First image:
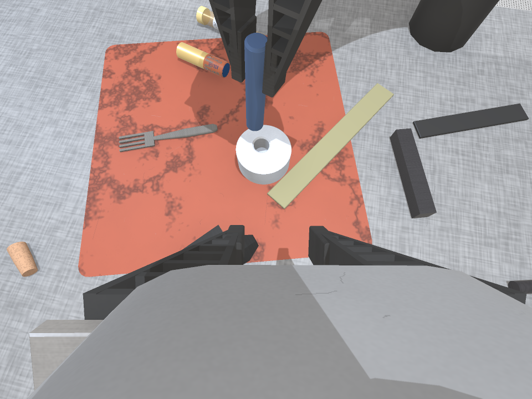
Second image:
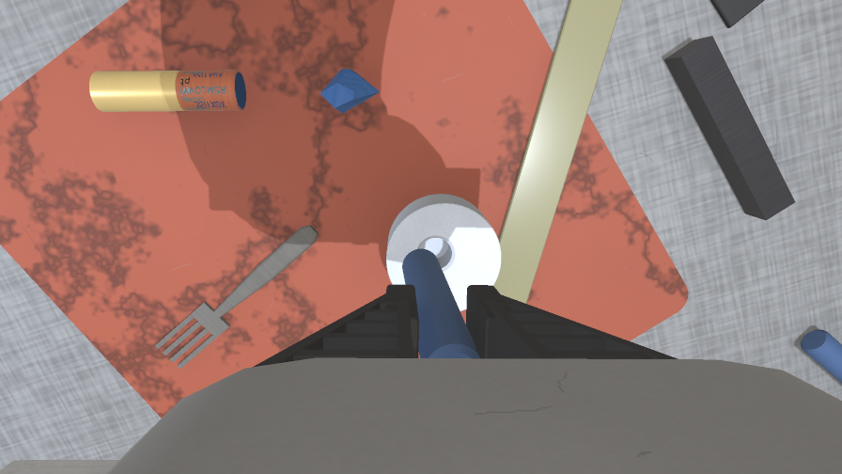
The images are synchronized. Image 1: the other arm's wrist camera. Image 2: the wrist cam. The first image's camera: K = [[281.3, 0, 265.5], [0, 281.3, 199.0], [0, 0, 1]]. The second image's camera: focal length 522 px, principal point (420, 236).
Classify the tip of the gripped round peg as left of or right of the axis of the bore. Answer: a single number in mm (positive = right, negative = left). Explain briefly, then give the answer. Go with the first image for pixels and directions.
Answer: Tip at (254, 124), bore at (261, 144)
Gap along the axis ≈ 25.3 mm
Pushed straight in, it lands at (255, 139)
Its miss has a component of 5.6 px left
Scale that way ≈ 0.99 px/mm
Offset = 5.6 / 0.99 = 5.7 mm
So: -5.7
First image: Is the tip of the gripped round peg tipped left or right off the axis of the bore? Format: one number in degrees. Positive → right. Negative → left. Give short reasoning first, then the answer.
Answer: Tip at (254, 124)
50 mm back along its center line: (255, 88)
If it were straight, that would be at (252, 86)
The difference has a component of 3.2 px right
At about 1.32 px/mm, that's 3.2 / 1.32 = 2.4 mm
Its rear end leans asin(2.4 / 50) = 3° that way, so its tip points left
So: -3
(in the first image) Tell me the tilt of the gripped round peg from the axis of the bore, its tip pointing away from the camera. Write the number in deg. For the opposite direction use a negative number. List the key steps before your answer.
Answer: Tip at (254, 124)
50 mm back along its center line: (255, 88)
If it were straight, that would be at (252, 86)
The difference has a component of 1.9 px towards the camera
At about 1.07 px/mm, that's 1.9 / 1.07 = 1.8 mm
Its rear end leans asin(1.8 / 50) = 2° that way, so its tip points away from the camera
So: +2
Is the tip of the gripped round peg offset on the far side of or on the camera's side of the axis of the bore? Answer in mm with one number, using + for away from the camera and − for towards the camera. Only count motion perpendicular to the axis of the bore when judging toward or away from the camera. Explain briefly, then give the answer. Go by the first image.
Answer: The first image: tip at (254, 124), bore at (261, 144)
The second image: tip at (420, 265), bore at (435, 254)
Let g be the gap along the axis, d the offset away from the first image's camera, and s the offset to the right in the first image
s ≈ -5.7 mm
In the first image it looks 18.3 mm out along the axis: 0.5 g + 0.86 d + 0.02 s = 18.3
In the second image it looks 3.0 mm out along the axis: 0.29 g - 0.91 d - 0.31 s = 3.0
Solving: g = 25.3 mm, d = 6.7 mm
So: +6.7
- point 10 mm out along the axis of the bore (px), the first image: (261, 139)
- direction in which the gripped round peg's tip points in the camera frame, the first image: [-0.05, 0.30, 0.95]
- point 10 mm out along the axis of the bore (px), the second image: (437, 260)
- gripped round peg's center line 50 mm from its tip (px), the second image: (434, 309)
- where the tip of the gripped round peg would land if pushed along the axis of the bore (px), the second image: (418, 249)
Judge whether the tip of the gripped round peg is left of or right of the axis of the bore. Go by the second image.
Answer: left
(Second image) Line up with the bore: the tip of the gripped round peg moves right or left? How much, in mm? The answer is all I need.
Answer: right, 7.7 mm
